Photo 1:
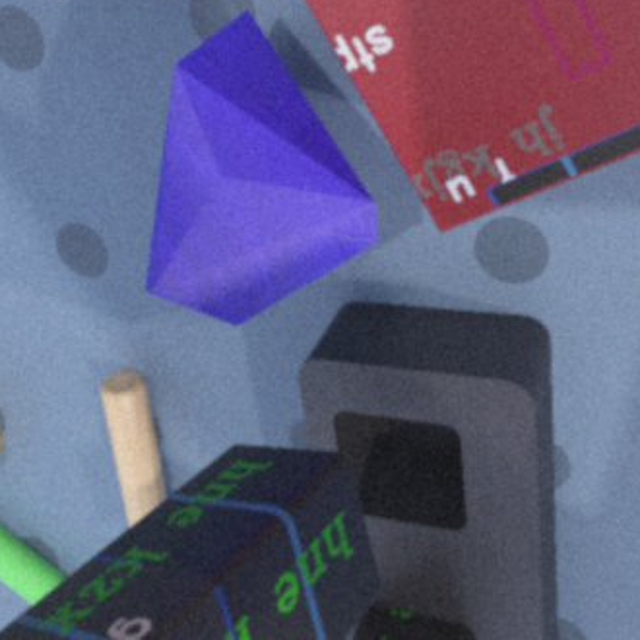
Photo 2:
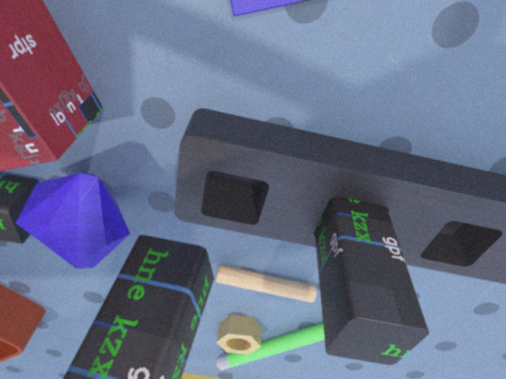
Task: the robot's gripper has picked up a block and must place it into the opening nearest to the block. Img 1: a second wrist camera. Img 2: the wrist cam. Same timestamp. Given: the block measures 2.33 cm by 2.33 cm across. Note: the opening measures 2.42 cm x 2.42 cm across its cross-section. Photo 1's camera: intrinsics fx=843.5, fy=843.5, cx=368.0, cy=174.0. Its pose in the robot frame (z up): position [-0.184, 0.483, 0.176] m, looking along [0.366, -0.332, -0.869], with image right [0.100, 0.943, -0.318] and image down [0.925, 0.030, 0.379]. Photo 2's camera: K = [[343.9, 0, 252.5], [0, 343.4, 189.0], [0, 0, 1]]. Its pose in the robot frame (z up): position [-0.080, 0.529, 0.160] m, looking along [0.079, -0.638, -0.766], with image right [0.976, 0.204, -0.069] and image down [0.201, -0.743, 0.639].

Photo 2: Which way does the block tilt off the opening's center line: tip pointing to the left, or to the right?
Right
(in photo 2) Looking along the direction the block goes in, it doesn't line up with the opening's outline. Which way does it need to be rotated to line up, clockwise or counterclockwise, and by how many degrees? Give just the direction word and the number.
clockwise 12
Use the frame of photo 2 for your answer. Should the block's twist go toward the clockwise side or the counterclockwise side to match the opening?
clockwise
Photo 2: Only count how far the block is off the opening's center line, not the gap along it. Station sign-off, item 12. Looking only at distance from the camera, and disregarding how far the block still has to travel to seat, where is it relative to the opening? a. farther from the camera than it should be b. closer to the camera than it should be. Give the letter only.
a
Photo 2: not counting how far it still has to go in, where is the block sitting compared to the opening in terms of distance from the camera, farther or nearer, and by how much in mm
farther, 6 mm
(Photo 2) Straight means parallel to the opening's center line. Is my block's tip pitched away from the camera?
No.
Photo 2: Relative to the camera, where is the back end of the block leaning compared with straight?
Away from the camera
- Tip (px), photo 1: [303, 517]
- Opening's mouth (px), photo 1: [399, 471]
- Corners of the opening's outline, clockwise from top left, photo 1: [331, 409], [460, 426], [468, 533], [345, 512]
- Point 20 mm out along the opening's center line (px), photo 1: [364, 555]
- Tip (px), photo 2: [178, 258]
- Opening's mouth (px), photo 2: [233, 199]
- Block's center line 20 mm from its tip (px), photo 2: [153, 316]
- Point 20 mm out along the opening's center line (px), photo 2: [227, 237]
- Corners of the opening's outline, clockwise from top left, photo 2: [207, 169], [270, 182], [257, 226], [200, 214]
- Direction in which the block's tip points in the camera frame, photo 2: [0.23, -0.74, 0.63]
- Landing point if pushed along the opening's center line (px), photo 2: [195, 201]
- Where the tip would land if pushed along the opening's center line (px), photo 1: [364, 401]
